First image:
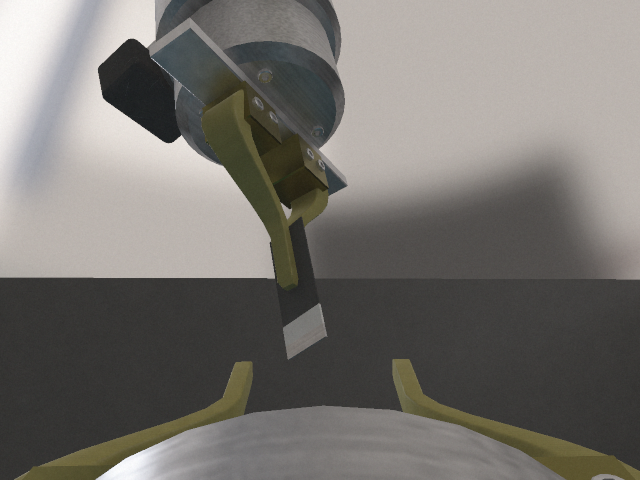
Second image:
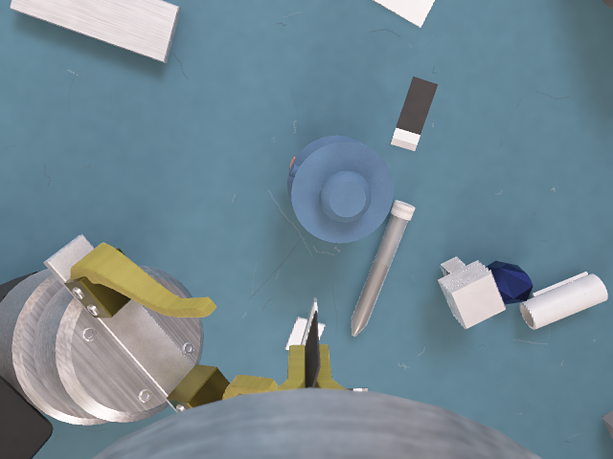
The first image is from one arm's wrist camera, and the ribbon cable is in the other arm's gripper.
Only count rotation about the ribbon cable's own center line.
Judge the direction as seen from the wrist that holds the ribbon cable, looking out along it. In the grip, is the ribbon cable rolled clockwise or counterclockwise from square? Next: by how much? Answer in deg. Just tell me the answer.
clockwise, 16.3°

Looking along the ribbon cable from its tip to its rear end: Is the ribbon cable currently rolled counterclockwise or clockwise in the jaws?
counterclockwise

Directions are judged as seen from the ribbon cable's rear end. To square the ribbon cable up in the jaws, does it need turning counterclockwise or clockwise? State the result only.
counterclockwise

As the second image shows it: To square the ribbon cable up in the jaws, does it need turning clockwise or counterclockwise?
counterclockwise
